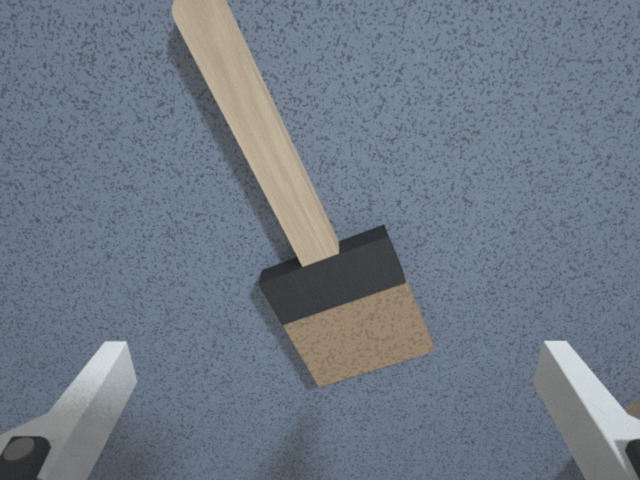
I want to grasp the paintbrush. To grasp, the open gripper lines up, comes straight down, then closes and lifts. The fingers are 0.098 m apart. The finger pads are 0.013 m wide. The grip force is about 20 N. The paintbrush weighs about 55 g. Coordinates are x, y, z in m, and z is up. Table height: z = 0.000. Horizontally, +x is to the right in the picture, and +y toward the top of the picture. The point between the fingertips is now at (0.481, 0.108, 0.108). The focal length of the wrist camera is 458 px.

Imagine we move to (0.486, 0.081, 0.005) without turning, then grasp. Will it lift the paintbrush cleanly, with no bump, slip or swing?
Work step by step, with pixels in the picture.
Open fingertips: (238, 254) and (447, 253)
Their height above the table: 0.005 m
Way in: clear.
The fingers overlap it by 0.008 m from their tips.
Width at the pads: 0.052 m
Once gripped, the pads press on it about 20° from head-on.
Weight: about 55 g
Center of mass: (322, 257), 0.007 m horizontally from the middle of where it's gripped
The pads can hold that.
Answer: Yes
